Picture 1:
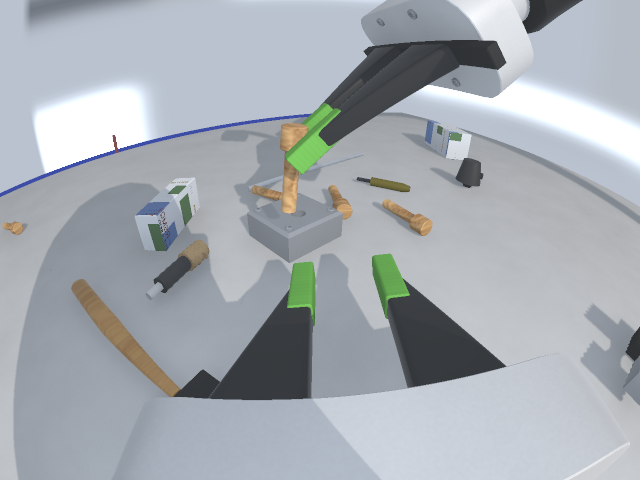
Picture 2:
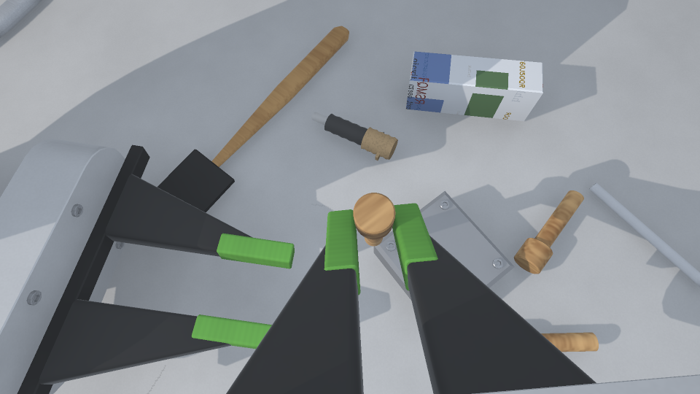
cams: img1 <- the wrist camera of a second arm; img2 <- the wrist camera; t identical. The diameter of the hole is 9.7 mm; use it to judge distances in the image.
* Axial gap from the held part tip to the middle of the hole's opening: 15.7 mm
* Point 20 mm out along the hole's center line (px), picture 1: [297, 183]
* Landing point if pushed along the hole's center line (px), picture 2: [373, 245]
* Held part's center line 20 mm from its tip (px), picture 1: [291, 173]
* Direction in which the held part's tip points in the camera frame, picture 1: [-0.11, 0.83, 0.55]
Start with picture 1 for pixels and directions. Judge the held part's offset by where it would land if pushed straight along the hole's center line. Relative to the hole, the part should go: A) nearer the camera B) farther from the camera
B
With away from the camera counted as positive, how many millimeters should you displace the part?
26.4 mm
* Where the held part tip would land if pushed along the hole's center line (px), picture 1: [289, 235]
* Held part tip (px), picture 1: [288, 210]
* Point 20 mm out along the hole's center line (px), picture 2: [441, 249]
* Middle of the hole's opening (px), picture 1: [298, 213]
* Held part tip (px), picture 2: [373, 237]
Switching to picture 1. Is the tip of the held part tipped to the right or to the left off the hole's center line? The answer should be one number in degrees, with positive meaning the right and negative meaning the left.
-5
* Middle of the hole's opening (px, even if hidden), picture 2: [434, 259]
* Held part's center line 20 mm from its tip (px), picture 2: [373, 227]
